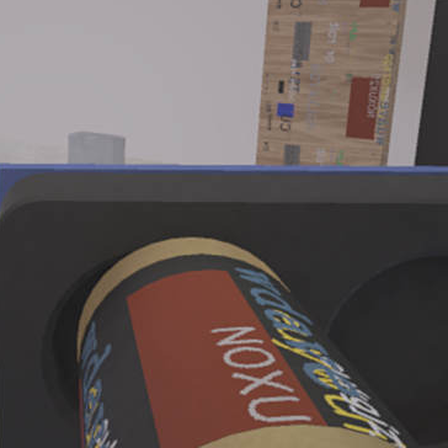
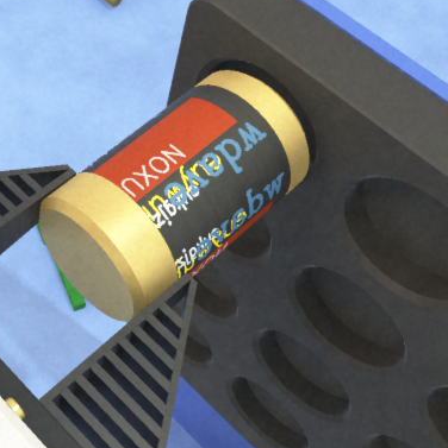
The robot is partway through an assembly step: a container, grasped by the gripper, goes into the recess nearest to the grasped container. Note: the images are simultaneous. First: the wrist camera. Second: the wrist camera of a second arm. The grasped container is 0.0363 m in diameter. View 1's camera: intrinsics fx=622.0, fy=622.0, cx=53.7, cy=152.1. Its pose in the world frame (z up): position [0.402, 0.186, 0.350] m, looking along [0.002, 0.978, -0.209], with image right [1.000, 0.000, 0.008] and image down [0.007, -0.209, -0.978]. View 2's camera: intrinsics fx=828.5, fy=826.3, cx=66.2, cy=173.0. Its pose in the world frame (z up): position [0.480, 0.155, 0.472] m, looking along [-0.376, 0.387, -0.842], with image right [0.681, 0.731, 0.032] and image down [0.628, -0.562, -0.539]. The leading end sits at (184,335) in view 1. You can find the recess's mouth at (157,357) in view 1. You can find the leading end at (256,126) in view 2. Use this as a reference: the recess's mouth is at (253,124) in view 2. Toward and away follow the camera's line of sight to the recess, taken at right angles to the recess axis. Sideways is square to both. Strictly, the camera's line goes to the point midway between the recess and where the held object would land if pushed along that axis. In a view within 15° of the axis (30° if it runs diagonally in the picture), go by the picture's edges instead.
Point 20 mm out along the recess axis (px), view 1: (179,429)
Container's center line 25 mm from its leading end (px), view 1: (221,431)
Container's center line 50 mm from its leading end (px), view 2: (119,237)
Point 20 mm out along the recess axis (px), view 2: (204,164)
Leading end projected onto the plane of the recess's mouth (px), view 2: (269,115)
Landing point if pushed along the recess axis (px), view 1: (178,320)
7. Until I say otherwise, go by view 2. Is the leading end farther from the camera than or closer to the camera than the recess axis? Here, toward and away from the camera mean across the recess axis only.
Closer
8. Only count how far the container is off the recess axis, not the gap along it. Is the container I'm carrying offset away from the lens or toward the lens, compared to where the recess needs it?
It's offset toward the lens.
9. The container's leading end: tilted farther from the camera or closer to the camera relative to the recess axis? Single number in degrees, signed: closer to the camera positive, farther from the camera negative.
+0.2
